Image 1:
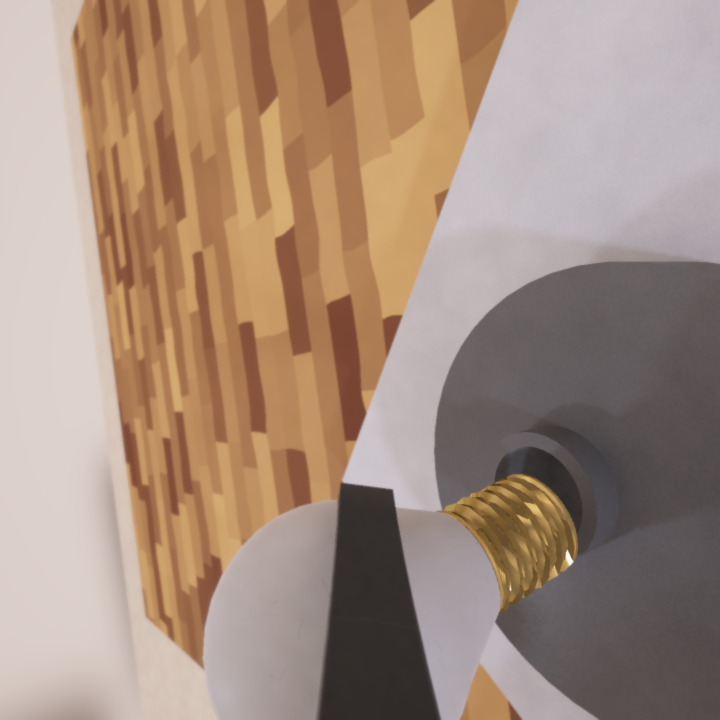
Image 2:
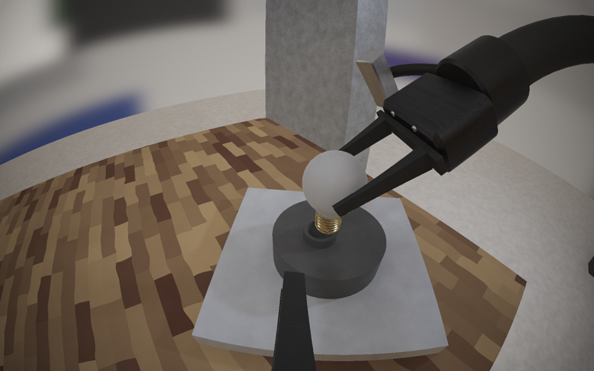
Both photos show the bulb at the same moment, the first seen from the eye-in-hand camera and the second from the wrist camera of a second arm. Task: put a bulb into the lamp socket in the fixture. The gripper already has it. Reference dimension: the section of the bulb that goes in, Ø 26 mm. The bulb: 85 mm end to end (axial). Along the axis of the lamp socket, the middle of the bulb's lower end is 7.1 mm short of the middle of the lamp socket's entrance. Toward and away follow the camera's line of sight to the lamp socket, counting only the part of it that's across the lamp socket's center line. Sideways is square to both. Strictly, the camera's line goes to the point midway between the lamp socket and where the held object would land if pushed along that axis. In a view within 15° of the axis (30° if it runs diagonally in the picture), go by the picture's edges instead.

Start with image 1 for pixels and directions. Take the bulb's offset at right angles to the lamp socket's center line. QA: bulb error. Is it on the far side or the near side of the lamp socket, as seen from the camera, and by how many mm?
Near side, 3 mm

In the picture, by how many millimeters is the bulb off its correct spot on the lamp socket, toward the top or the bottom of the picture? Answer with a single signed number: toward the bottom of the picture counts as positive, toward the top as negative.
+5 mm

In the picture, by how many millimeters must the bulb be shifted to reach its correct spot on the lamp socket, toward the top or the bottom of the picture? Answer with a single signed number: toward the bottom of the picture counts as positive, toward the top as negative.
-5 mm

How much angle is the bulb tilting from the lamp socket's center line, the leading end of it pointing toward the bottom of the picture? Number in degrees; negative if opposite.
-5.2

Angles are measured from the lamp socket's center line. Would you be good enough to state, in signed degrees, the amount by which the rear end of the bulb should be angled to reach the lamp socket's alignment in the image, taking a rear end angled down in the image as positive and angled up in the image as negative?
-5.2°

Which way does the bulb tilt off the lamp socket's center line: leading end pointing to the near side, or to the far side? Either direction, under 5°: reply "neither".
Near side

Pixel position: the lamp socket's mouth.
[535, 497]

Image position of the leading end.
[537, 520]

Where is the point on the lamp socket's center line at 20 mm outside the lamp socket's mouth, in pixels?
[485, 517]

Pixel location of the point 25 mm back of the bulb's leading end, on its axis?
[461, 564]

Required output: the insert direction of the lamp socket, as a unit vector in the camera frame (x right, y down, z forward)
[0.80, -0.10, 0.59]

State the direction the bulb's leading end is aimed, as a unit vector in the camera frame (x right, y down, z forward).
[0.84, -0.27, 0.46]

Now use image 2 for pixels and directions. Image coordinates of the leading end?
[327, 223]

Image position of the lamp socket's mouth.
[320, 229]

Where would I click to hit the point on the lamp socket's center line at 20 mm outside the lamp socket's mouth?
[322, 214]

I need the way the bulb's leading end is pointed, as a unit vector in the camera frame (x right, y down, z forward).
[0.00, 0.70, 0.71]

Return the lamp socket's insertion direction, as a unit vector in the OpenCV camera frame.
[-0.03, 0.84, 0.54]

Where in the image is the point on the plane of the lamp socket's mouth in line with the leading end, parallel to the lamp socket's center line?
[326, 229]

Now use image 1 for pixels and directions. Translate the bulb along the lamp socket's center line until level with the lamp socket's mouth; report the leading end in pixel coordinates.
[554, 513]
